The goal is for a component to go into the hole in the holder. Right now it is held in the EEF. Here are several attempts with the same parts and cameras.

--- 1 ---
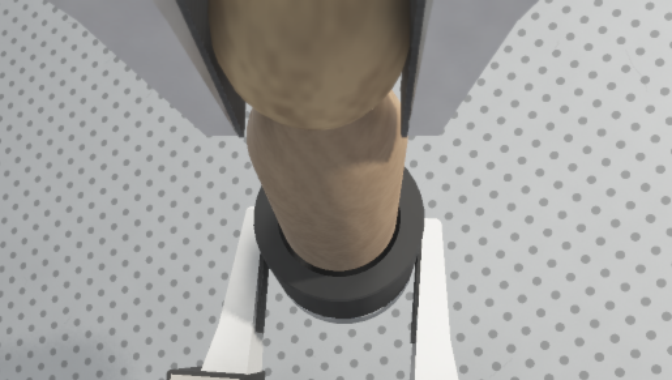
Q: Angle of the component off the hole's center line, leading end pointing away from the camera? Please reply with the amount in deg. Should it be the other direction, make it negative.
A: 0.0

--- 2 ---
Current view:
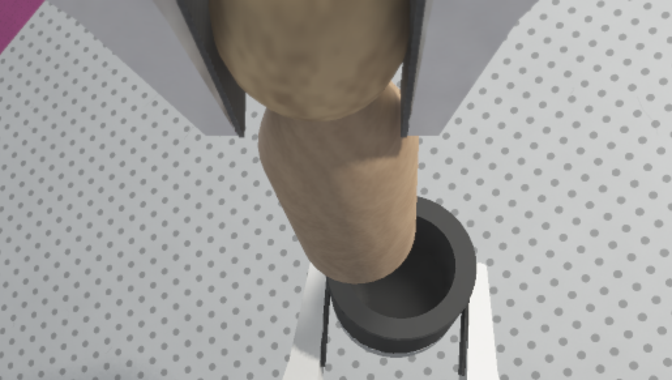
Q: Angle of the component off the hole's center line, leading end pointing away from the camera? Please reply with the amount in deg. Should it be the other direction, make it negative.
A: -1.6

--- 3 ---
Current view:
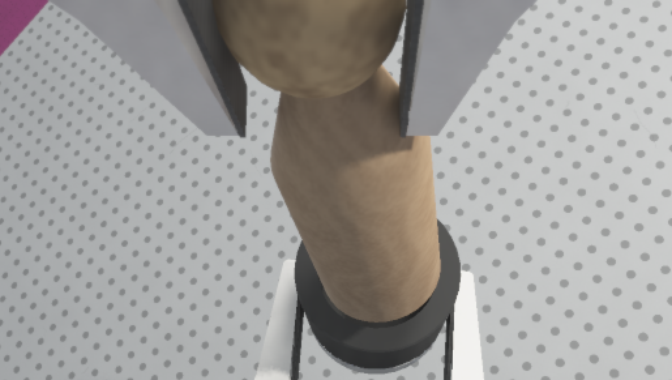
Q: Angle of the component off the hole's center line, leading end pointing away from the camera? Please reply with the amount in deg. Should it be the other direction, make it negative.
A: -10.6

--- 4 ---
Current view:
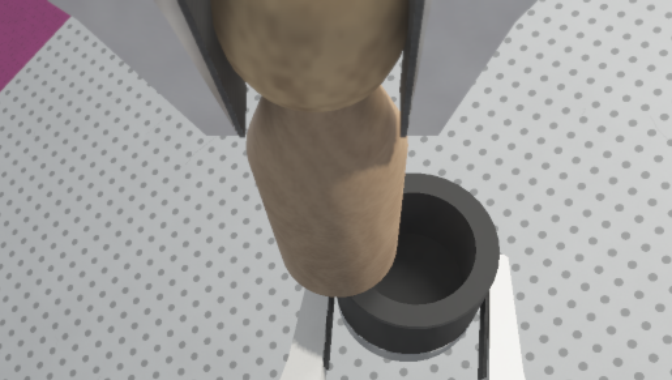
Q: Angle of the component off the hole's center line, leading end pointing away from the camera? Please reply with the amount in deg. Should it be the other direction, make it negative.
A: -0.2
